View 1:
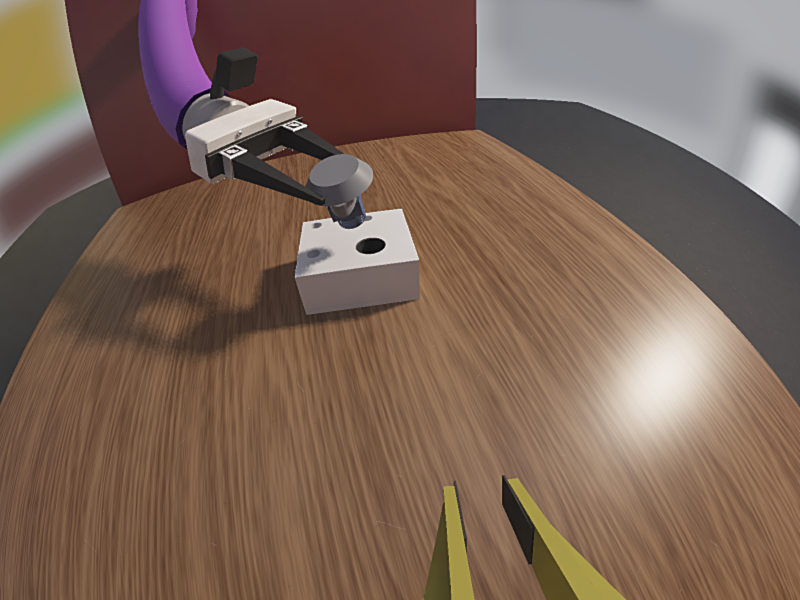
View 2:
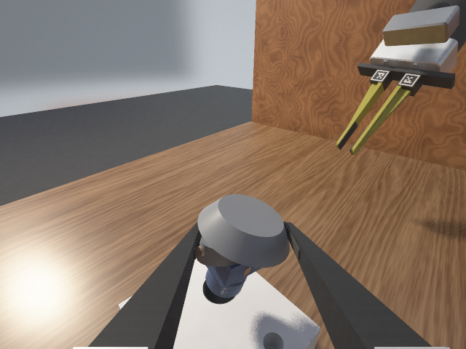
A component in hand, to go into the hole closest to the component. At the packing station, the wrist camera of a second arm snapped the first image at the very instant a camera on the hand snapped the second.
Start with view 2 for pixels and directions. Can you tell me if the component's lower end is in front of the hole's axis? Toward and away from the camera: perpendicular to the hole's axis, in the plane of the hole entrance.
yes
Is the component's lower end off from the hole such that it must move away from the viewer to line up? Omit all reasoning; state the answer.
yes
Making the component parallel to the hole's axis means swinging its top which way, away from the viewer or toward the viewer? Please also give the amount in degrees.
toward, 3°
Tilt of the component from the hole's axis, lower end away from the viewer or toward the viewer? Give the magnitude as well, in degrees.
toward, 3°
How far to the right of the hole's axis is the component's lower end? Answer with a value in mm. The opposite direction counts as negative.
+2
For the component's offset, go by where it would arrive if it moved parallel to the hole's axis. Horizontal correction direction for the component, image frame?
left
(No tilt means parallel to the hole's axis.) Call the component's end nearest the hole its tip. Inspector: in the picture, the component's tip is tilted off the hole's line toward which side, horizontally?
Left
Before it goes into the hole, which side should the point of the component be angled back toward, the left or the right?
It should be angled back toward the right.
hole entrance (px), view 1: (370, 245)
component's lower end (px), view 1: (352, 219)
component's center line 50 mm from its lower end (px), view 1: (335, 173)
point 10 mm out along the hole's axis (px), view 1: (369, 235)
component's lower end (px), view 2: (223, 281)
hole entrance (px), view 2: (220, 287)
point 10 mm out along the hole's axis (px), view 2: (220, 277)
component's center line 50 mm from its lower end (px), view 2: (248, 218)
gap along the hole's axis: 24 mm
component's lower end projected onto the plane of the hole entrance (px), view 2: (224, 305)
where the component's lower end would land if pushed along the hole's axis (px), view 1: (355, 243)
